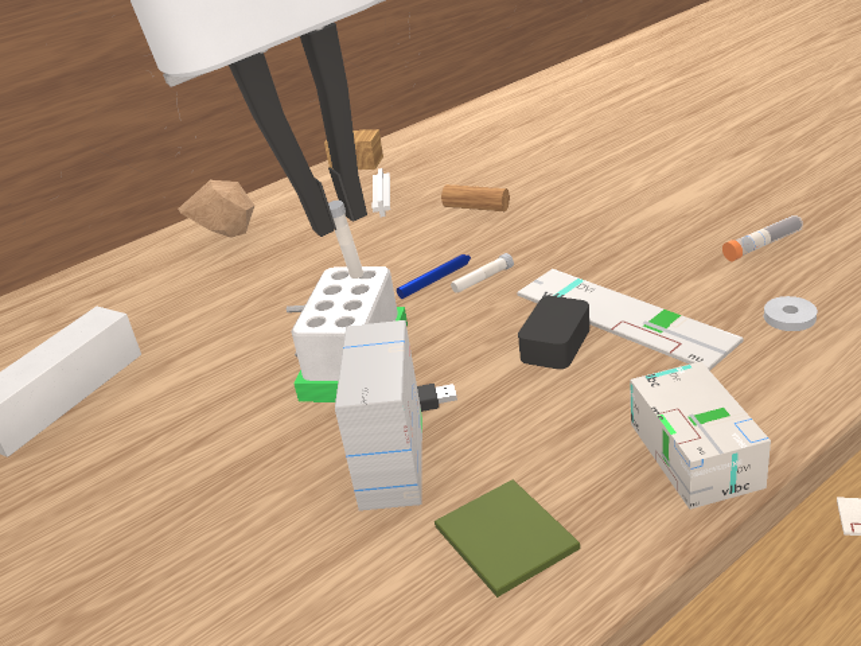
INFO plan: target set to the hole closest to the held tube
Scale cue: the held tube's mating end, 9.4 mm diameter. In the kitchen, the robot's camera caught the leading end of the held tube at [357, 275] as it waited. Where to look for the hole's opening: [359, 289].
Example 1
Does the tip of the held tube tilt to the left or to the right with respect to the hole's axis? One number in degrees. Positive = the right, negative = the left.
6
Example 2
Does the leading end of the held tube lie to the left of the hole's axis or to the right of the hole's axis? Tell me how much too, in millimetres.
0.0 mm
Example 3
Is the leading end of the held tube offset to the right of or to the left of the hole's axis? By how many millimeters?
0.0 mm
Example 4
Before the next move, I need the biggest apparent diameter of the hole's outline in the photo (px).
17 px
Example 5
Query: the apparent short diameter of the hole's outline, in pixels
9 px
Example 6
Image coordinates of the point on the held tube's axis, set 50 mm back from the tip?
[335, 210]
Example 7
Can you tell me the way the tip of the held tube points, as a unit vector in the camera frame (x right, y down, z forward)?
[0.22, 0.79, 0.58]
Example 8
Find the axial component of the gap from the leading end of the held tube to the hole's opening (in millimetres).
11.0 mm
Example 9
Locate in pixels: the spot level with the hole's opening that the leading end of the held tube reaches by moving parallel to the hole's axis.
[359, 289]
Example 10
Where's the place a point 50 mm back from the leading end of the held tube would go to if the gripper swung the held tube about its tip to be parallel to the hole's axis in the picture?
[343, 207]
